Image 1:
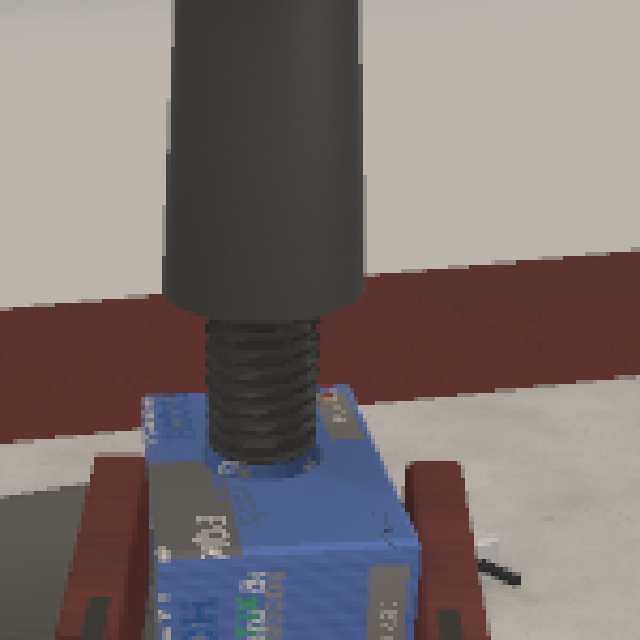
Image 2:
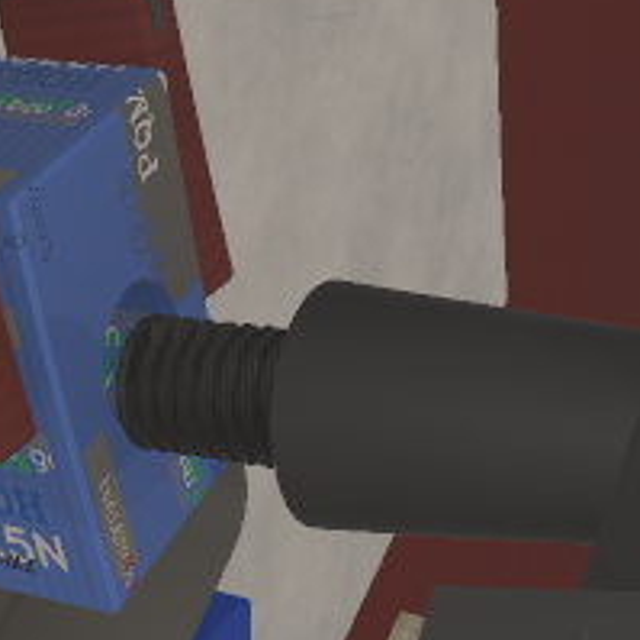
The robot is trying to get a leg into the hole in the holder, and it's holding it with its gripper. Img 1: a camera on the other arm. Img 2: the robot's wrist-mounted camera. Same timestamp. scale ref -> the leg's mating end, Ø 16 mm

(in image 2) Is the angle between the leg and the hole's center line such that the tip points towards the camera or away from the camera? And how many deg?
1.2 degrees away
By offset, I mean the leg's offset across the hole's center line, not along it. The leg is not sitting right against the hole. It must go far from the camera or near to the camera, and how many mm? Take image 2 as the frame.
Near to the camera, by 2 mm.
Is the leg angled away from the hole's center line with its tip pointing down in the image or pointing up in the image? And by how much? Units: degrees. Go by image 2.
1.0 degrees down
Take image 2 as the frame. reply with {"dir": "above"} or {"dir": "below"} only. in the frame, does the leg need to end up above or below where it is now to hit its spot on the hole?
{"dir": "above"}
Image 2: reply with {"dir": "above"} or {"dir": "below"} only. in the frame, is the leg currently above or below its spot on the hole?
{"dir": "below"}
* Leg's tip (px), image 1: (261, 442)
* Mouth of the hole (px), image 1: (261, 454)
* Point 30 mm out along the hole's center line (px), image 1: (261, 243)
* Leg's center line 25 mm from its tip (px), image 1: (263, 272)
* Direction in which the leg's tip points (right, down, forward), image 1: [0.03, 0.85, 0.52]
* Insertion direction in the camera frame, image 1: [0.04, 0.87, 0.50]
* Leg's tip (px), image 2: (148, 380)
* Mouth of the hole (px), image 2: (142, 354)
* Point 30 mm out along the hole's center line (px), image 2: (381, 388)
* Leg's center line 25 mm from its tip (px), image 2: (343, 406)
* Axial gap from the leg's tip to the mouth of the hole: 0 mm
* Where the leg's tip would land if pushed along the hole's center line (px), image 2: (146, 380)
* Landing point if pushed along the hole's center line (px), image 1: (261, 444)
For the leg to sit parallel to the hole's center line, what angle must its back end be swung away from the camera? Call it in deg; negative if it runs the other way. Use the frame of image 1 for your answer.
1.5
